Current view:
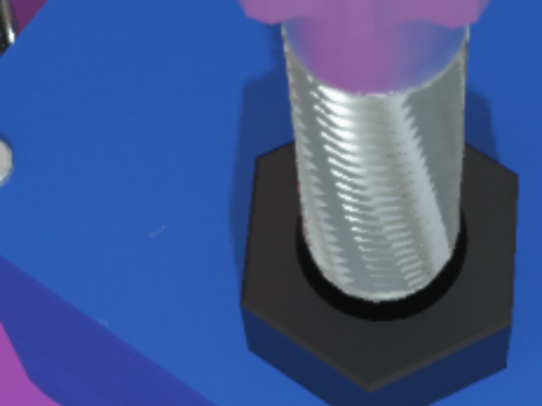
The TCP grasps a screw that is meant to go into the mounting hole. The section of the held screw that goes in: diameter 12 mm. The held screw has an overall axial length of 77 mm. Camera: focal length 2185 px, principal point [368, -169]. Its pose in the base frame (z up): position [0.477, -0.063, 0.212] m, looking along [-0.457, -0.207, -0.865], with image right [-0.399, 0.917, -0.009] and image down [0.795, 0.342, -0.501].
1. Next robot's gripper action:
It's lined up and straight, so push it straight in.
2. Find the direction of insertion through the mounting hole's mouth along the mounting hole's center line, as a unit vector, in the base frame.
[0.00, 0.00, -1.00]
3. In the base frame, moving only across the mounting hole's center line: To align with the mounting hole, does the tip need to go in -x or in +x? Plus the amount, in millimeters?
0.0 mm
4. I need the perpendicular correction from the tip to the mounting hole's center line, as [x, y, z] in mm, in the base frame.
[0.0, 0.0, 0.0]
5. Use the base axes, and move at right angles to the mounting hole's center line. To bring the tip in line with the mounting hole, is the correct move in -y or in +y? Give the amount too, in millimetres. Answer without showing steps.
0.0 mm
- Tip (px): [380, 228]
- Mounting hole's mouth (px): [381, 237]
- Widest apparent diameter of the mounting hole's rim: 173 px
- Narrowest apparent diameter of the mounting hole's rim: 165 px
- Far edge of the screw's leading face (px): [379, 158]
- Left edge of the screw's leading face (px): [306, 229]
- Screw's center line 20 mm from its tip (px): [378, 129]
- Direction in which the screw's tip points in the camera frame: [0.01, 0.50, 0.87]
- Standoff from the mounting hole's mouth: 2.0 mm
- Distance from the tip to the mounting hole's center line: 0.0 mm
